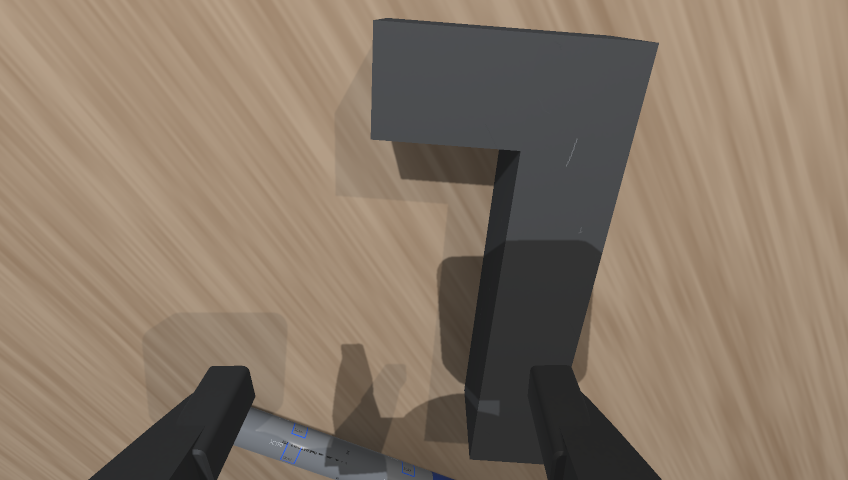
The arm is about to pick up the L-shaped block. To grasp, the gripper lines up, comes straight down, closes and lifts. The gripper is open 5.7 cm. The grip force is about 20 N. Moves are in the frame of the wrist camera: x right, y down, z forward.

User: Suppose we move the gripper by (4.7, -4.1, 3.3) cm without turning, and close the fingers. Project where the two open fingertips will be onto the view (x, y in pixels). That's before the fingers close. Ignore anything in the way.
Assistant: (463, 197) and (670, 194)

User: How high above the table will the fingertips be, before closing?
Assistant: 2.8 cm

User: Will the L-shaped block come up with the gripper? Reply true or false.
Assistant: true

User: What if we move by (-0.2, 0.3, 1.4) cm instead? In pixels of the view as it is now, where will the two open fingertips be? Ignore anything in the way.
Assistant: (265, 377) and (506, 377)
